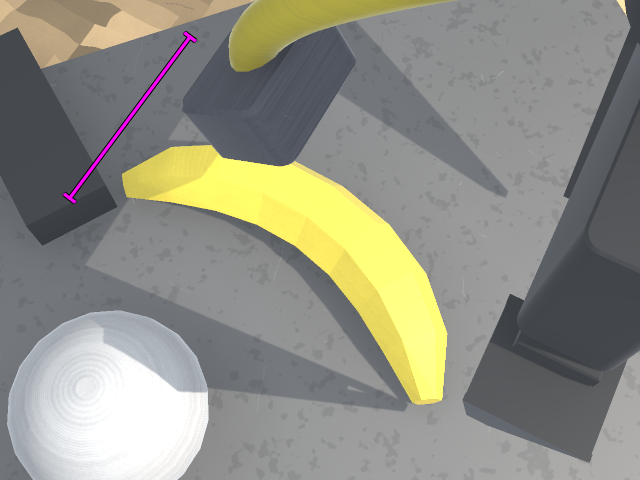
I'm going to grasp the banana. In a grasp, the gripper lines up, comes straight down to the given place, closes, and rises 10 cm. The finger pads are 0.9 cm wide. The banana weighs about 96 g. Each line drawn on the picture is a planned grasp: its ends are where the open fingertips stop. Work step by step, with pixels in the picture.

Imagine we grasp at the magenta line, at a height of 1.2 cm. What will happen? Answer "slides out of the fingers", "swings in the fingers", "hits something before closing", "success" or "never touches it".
Open fingertips: (69, 198) and (190, 36)
Way in: a finger hits the block at (71, 193).
Answer: hits something before closing
